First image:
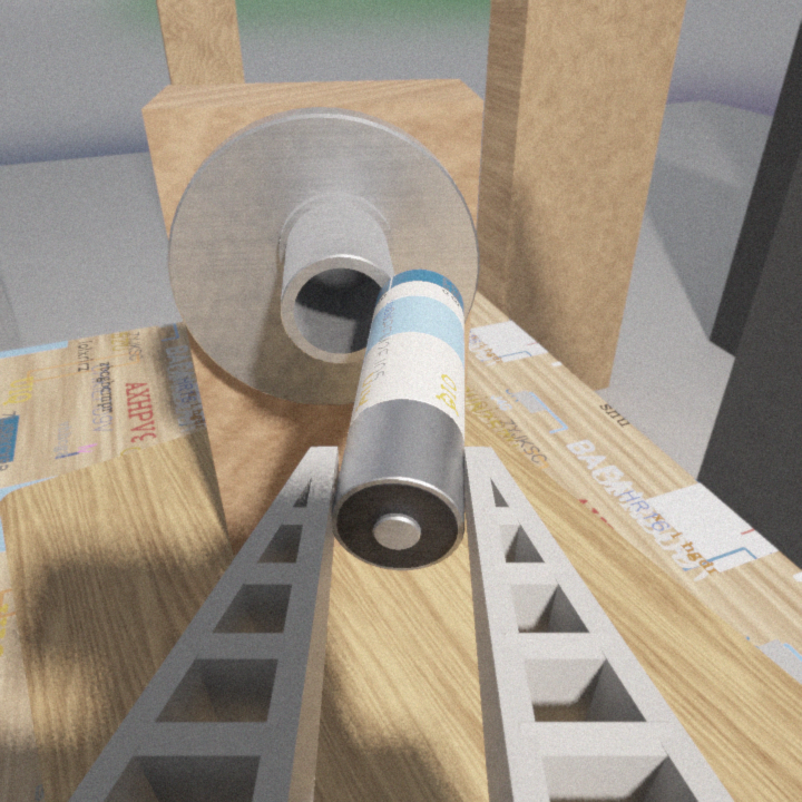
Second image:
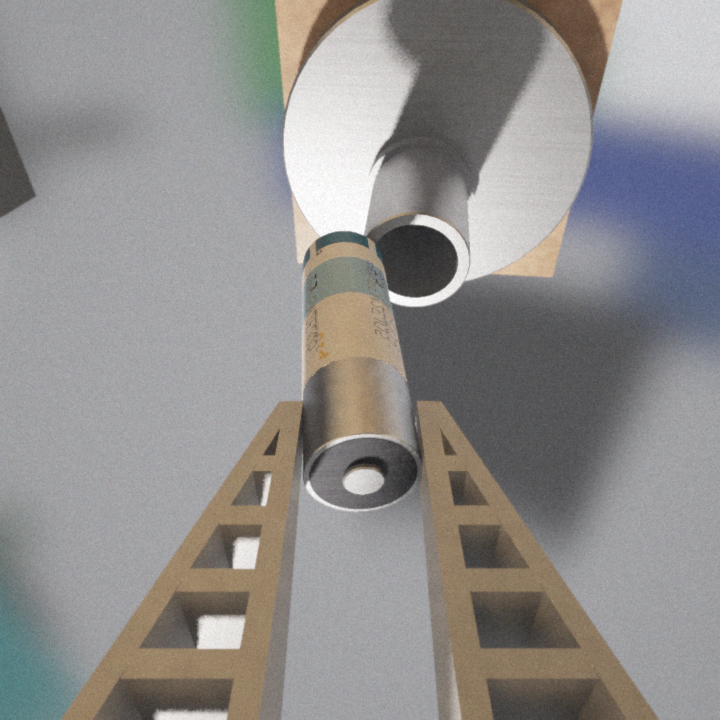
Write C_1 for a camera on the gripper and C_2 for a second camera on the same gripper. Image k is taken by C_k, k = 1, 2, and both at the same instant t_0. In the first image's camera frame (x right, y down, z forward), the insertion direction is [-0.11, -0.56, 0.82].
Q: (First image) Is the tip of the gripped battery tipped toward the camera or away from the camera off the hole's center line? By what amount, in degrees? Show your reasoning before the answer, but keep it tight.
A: If it were straight, the gripped battery would be seen about 27° from end-on
It's seen about 29° from end-on
Its tail end leans 29 - 27 = 2° away from the camera, so its tip points toward the camera
So: 2° toward
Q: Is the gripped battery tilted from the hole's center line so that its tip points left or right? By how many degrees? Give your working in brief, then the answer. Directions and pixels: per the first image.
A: Tip at (419, 308)
50 mm back along its center line: (405, 444)
If it were straight, that would be at (456, 433)
The difference has a component of 51.4 px left
At about 5.62 px/mm, that's 51.4 / 5.62 = 9.1 mm
Its tail end leans asin(9.1 / 50) = 10° that way, so its tip points right
So: 10° right
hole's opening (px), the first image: (341, 312)
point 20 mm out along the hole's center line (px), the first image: (344, 354)
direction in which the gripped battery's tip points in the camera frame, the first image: [0.07, -0.60, 0.80]
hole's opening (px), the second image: (414, 263)
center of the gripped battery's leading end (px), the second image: (342, 265)
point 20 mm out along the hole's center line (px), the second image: (411, 309)
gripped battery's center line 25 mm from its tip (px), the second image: (348, 322)
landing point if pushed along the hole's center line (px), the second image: (343, 261)
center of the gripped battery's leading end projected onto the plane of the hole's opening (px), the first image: (418, 305)
